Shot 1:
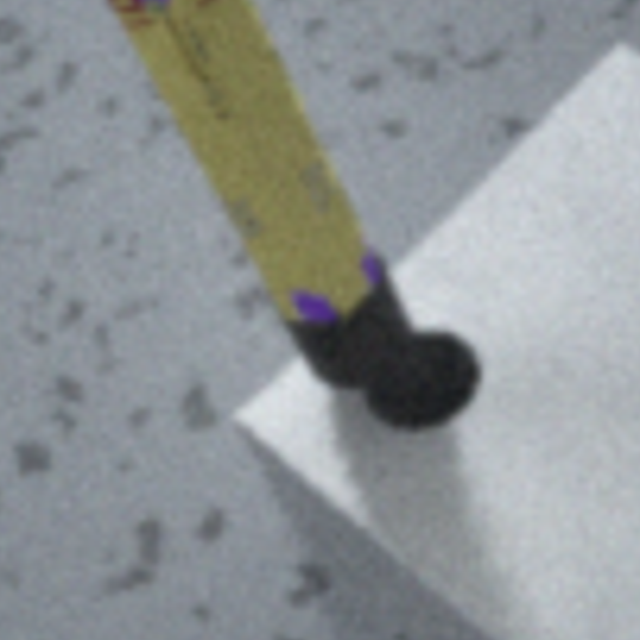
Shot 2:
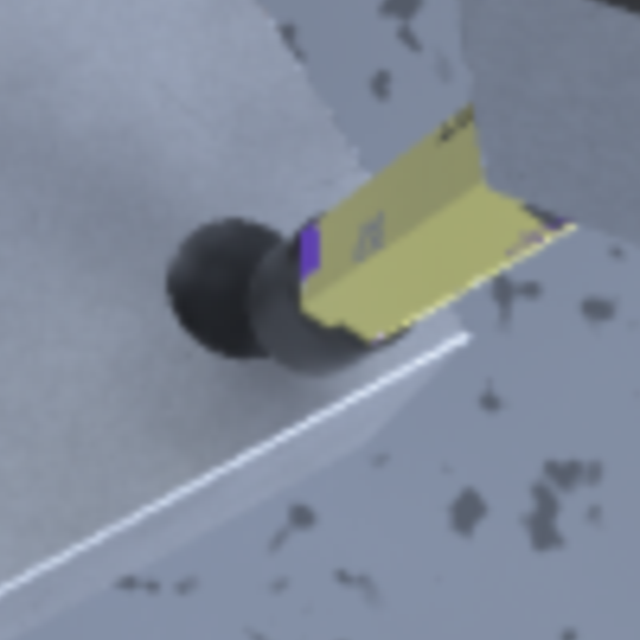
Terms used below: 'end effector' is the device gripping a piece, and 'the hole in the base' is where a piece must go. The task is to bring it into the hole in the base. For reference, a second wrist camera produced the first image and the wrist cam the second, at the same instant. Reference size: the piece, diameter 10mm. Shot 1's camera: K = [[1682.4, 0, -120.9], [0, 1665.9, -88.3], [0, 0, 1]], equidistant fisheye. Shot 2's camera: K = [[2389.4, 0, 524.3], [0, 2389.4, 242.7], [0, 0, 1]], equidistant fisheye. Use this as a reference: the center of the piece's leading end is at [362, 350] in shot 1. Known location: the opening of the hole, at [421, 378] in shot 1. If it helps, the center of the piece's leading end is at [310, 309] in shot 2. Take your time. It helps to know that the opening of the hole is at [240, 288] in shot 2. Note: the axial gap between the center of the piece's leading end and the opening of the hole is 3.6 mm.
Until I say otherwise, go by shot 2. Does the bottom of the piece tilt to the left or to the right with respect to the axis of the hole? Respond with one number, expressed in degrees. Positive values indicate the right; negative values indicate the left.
-4.4
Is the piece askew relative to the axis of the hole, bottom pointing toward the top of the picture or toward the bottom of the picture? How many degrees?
6.1 degrees up
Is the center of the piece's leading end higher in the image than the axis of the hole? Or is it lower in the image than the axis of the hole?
lower
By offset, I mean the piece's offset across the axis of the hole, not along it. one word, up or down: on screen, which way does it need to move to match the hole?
up
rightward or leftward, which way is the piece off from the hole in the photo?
rightward
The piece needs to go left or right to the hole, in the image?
Left
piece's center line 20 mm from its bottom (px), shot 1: [290, 207]
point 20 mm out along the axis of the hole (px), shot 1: [378, 254]
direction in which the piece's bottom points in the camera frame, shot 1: [0.47, 0.75, 0.47]
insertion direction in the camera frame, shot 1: [0.41, 0.71, 0.58]
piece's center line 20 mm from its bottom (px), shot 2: [413, 240]
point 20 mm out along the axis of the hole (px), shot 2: [312, 183]
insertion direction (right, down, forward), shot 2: [-0.34, 0.35, 0.87]
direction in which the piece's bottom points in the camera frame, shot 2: [-0.41, 0.24, 0.88]
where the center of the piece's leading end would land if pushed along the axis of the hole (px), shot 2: [297, 326]
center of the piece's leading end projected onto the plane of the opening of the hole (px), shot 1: [370, 370]
